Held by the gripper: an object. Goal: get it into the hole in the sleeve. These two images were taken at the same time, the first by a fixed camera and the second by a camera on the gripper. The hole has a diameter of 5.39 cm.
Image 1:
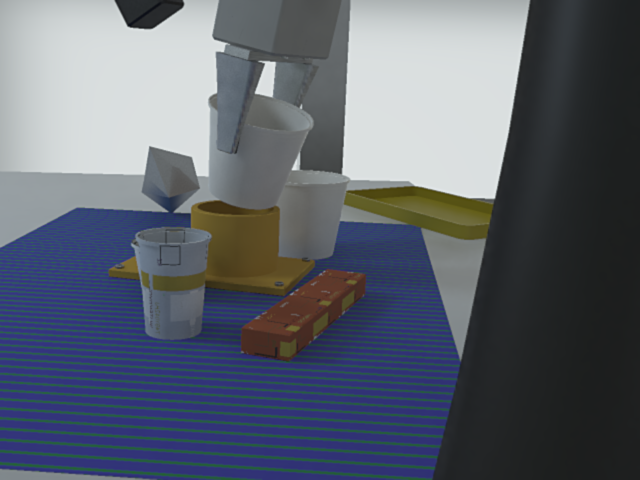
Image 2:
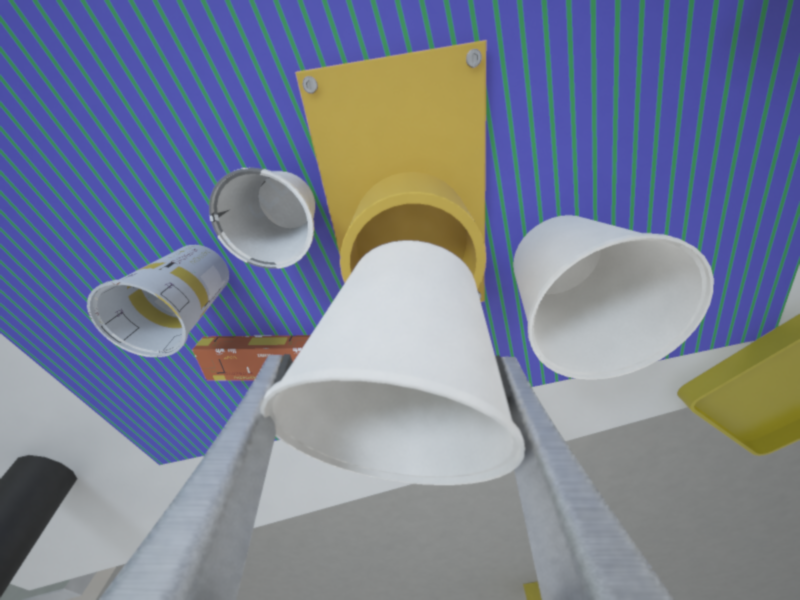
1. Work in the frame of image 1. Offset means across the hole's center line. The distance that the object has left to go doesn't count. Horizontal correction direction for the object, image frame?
left
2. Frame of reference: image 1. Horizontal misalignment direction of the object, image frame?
right
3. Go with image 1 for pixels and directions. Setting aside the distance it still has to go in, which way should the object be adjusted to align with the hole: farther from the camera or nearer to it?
Farther
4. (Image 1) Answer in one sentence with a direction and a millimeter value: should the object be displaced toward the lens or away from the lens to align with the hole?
It should be displaced 2.6 mm away from the lens.
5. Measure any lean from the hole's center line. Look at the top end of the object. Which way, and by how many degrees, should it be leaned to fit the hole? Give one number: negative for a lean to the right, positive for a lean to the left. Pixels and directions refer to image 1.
+10.1°
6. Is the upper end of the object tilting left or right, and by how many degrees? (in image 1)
Right, 10.1 degrees
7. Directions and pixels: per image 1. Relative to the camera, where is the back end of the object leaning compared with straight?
Toward the camera
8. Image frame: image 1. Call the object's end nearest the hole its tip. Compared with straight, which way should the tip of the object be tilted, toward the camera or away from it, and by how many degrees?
Toward the camera, 14.0°
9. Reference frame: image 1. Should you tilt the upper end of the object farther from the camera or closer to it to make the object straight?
farther
